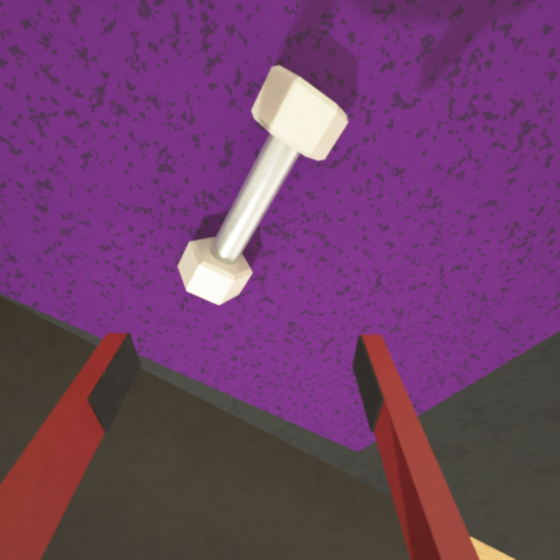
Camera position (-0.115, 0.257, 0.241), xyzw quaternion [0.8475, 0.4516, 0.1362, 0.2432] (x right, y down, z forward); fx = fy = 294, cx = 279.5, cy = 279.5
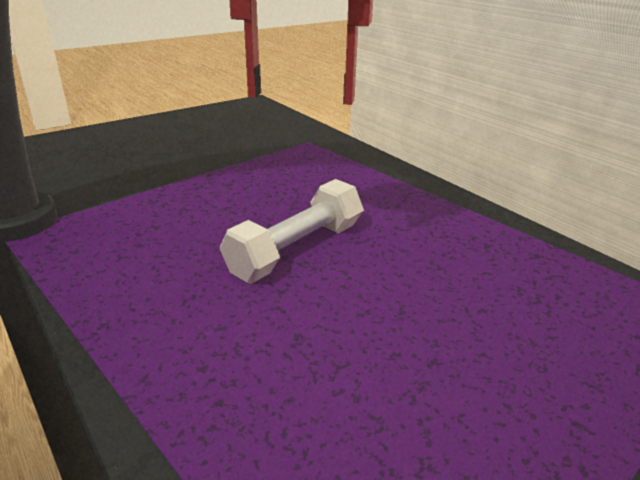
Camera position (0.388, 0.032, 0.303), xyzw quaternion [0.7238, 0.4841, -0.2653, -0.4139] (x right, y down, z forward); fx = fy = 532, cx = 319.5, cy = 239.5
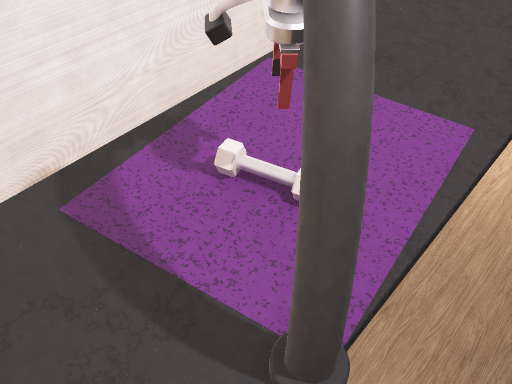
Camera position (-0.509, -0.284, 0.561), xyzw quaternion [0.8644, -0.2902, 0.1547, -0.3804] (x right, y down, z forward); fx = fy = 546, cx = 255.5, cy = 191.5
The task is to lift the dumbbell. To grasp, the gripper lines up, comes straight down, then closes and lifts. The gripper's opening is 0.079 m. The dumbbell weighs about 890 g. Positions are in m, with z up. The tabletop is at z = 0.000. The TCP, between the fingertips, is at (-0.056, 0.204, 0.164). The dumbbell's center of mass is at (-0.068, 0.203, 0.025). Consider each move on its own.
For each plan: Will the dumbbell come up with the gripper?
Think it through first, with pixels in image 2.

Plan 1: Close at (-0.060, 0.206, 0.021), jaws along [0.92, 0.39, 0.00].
Open fingertips: (276, 220) and (329, 247)
Their height above the table: 0.021 m
Way in: clear.
The fingers overlap it by 0.016 m from their tips.
Width at the pads: 0.023 m
Once gripped, the pads press on it head-on.
Weight: about 890 g
Center of mass: (296, 227), 0.000 m horizontally from the middle of where it's gripped
The pads can hold that.
Answer: Yes

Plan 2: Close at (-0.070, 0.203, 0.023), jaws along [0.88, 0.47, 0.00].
Open fingertips: (268, 215) and (324, 240)
Their height above the table: 0.023 m
Way in: clear.
The fingers overlap it by 0.014 m from their tips.
Width at the pads: 0.024 m
Once gripped, the pads press on it head-on.
Weight: about 890 g
Center of mass: (296, 227), 0.001 m horizontally from the middle of where it's gripped
The pads can hold that.
Answer: Yes
